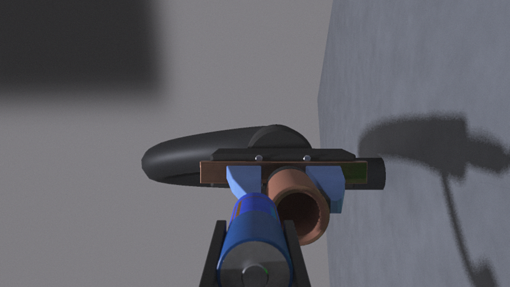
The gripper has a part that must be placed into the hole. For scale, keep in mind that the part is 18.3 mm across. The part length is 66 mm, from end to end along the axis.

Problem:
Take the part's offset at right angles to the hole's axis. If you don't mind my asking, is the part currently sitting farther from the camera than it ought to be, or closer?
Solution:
closer

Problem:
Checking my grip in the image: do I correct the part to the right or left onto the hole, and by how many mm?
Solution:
Right, 18 mm

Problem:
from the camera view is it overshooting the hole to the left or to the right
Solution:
to the left

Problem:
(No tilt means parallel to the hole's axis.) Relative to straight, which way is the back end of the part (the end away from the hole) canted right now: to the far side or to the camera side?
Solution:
Camera side
